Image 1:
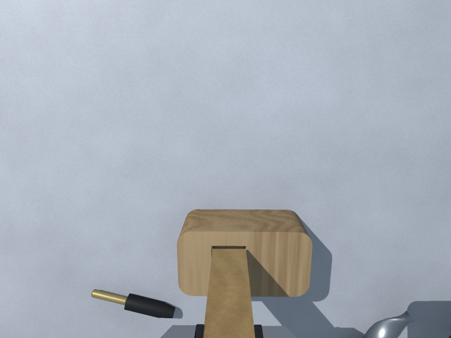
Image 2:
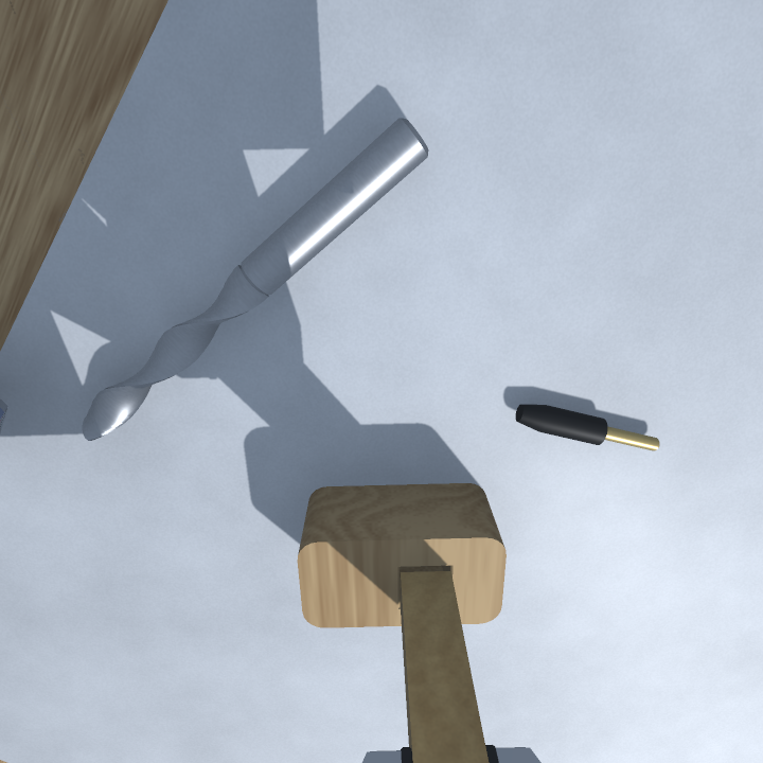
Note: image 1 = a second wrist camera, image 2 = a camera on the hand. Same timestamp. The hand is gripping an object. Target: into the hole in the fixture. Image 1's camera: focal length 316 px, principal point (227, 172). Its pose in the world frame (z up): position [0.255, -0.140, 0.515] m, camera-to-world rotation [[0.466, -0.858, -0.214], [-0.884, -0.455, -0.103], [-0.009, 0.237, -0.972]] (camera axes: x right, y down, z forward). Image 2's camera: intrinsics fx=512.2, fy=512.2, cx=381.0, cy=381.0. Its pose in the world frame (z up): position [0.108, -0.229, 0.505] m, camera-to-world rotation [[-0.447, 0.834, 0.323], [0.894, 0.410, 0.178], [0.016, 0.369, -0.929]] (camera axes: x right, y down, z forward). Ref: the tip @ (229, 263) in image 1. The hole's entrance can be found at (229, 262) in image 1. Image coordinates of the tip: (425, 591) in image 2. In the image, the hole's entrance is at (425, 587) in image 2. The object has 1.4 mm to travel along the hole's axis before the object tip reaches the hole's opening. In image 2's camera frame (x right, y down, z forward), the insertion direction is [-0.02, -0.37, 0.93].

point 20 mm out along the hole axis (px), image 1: (228, 291)
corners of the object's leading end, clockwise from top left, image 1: (212, 248), (245, 248), (245, 278), (212, 278)
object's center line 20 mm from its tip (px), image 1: (229, 293)
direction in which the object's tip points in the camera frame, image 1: [0.01, -0.24, 0.97]
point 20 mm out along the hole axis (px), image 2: (433, 650)
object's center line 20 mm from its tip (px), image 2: (433, 655)
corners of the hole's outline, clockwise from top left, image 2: (399, 568), (451, 566), (449, 606), (400, 607)
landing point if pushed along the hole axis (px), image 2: (424, 587)
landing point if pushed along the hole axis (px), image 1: (229, 262)
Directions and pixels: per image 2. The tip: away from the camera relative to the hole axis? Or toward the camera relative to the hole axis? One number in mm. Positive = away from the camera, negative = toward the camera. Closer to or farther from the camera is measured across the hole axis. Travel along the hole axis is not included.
0
